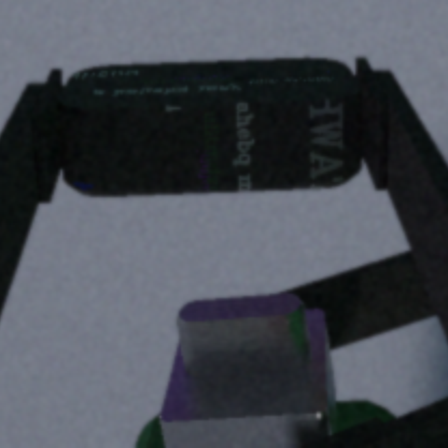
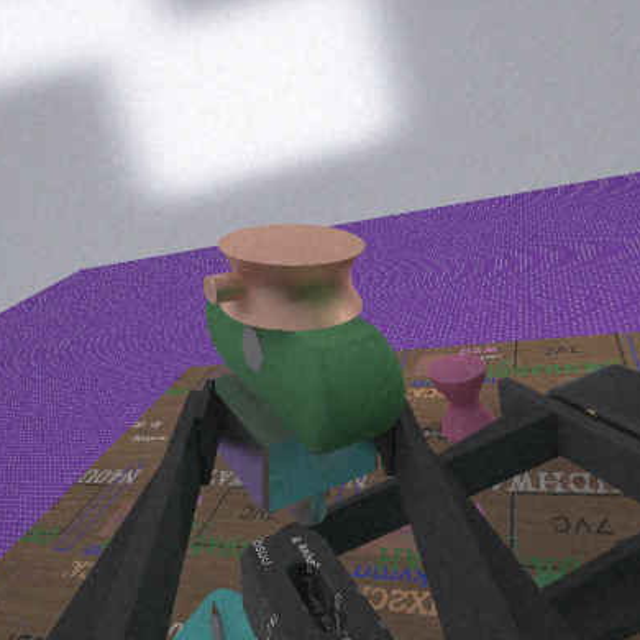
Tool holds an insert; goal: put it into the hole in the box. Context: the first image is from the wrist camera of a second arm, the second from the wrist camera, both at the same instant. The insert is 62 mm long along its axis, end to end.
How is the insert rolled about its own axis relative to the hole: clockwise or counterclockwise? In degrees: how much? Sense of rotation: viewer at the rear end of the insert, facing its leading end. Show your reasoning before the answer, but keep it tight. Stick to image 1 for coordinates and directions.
Across its leading end, its midline runs from (179, 311) to (299, 302)
Matched to the hole, that would run from (178, 316) to (299, 297)
So it's rolled about 8° counterclockwise
So: counterclockwise, 8°

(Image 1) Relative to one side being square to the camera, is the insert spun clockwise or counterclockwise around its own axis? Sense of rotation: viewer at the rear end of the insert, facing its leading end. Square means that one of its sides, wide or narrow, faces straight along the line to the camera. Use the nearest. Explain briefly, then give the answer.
Across its leading end, its midline runs from (179, 311) to (299, 302)
Square to the camera, that would run from (178, 319) to (298, 295)
So it's rolled about 11° counterclockwise
So: counterclockwise

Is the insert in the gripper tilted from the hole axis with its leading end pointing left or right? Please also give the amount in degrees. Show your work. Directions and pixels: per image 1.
Leading end at (238, 307)
20 mm back along its center line: (255, 402)
If it were straight, that would be at (242, 403)
The difference has a component of 13.0 px right
At about 5.15 px/mm, that's 13.0 / 5.15 = 2.5 mm
Its rear end leans asin(2.5 / 20) = 7° that way, so its leading end points left
So: left, 7°

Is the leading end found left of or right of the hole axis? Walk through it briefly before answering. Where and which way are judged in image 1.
Leading end at (238, 307), hole at (223, 169)
Gap along the axis ≈ 30.6 mm
Pushed straight in, it lands at (233, 154)
Its miss has a component of 10.4 px right
Scale that way ≈ 5.47 px/mm
Offset = 10.4 / 5.47 = 1.9 mm
So: right

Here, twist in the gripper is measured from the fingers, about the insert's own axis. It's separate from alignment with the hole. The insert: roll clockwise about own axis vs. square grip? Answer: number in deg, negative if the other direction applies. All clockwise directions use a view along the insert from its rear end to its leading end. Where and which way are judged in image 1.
-28

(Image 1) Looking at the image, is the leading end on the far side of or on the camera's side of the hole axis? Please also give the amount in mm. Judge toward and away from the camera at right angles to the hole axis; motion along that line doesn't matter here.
far side, 6.6 mm

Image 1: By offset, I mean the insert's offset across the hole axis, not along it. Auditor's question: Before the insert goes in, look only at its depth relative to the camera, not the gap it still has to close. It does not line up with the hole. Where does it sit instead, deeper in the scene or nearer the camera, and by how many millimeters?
Deeper in the scene, 6.6 mm
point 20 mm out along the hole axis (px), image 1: (227, 274)
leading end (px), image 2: (290, 492)
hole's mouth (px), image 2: (316, 592)
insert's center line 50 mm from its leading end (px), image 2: (291, 297)
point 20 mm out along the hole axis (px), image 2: (314, 521)
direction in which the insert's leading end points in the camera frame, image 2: [0.00, 0.96, 0.28]
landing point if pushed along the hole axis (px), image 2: (296, 605)
